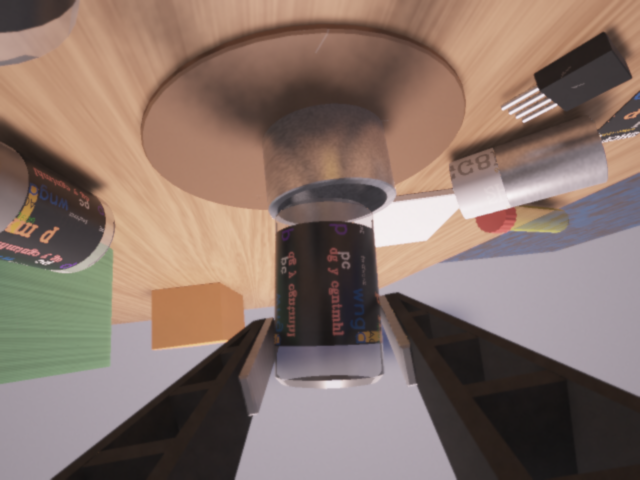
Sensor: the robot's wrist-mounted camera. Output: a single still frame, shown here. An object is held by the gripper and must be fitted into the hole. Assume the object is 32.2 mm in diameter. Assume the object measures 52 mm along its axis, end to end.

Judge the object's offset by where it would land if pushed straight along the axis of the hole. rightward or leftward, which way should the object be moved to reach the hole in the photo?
rightward
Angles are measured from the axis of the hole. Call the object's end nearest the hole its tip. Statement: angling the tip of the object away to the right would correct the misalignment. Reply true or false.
false
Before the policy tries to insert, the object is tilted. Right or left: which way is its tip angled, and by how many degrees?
Right, 6 degrees
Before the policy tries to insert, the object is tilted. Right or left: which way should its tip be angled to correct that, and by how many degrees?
Left, 6 degrees
